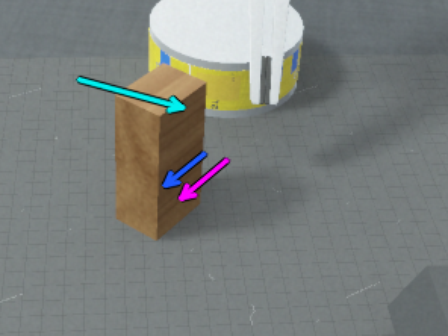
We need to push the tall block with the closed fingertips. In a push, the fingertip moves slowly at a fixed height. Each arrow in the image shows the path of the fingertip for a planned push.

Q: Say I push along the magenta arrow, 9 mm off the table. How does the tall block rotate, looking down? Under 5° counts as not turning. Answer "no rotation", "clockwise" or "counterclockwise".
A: clockwise
